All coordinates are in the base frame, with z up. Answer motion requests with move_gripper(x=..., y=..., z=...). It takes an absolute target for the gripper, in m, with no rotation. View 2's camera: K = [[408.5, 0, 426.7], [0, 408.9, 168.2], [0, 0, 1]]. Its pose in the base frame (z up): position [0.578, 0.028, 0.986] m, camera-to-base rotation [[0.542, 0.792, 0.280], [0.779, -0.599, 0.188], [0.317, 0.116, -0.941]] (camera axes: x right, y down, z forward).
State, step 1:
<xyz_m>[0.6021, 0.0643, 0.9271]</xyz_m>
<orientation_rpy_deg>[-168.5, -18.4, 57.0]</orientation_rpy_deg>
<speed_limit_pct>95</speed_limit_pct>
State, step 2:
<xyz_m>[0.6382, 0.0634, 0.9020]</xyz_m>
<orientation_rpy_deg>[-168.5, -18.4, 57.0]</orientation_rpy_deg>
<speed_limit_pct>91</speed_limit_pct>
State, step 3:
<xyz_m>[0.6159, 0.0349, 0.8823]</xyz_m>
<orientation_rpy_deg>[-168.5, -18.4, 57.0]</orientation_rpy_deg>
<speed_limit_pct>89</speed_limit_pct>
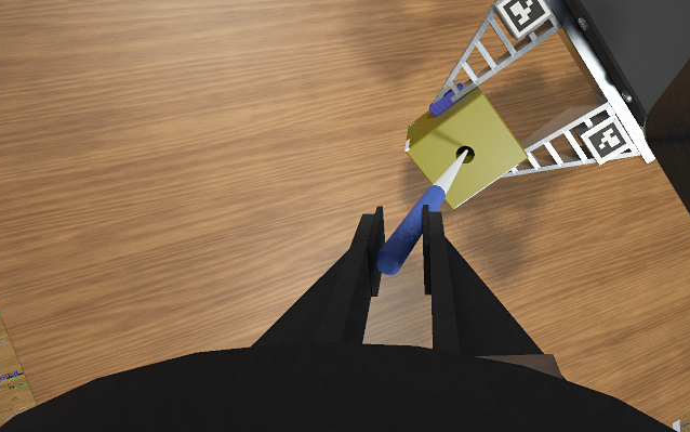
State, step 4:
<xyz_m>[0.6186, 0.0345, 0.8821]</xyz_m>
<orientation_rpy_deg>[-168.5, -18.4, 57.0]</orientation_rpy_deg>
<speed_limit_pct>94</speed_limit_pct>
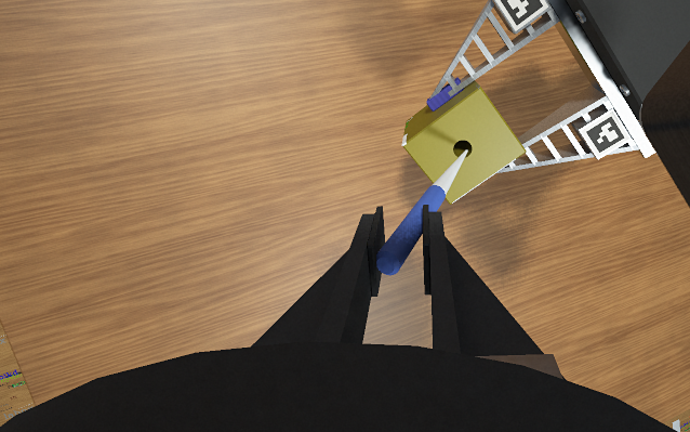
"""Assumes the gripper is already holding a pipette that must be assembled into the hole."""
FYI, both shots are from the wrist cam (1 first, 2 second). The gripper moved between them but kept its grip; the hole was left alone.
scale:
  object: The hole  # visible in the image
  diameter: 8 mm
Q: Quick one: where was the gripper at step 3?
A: [0.6159, 0.0349, 0.8823]
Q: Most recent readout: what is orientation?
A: [-168.5, -18.4, 57.0]
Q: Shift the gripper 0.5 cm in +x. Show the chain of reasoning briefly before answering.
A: Now at [0.6186, 0.0345, 0.8821]
Move by [0.0050, 0.0000, 0.0000]
x: 0.6186 + 0.0050 = 0.6236
y: 0.0345 + 0.0000 = 0.0345
z: 0.8821 + 0.0000 = 0.8821
Final answer: move_gripper(x=0.6236, y=0.0345, z=0.8821)
